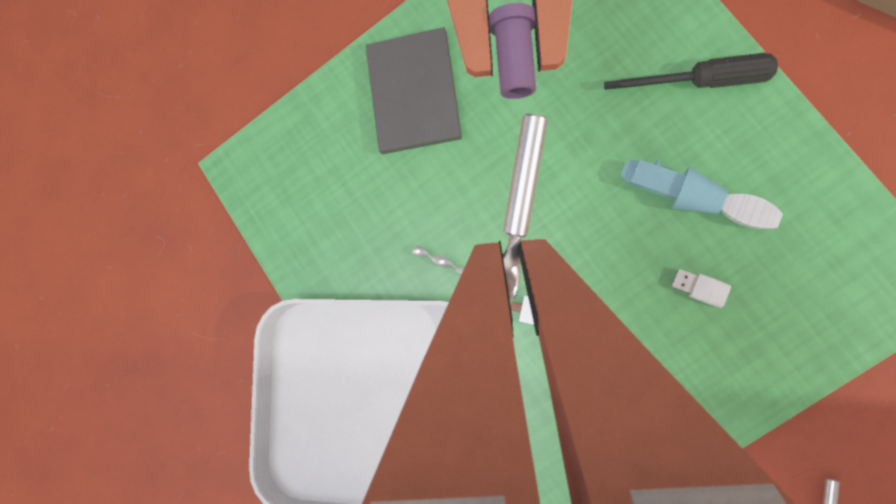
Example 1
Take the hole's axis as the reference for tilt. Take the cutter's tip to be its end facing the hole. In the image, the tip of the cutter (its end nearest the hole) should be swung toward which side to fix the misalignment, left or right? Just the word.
left
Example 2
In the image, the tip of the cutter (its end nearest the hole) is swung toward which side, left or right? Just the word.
right
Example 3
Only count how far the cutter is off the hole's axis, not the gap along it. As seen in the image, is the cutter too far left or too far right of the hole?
Too far right
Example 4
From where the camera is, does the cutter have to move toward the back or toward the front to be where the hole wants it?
back
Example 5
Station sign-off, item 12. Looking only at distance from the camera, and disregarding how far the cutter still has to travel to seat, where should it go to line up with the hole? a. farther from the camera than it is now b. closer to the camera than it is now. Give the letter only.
a
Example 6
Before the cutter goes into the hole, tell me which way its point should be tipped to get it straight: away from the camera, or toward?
Away
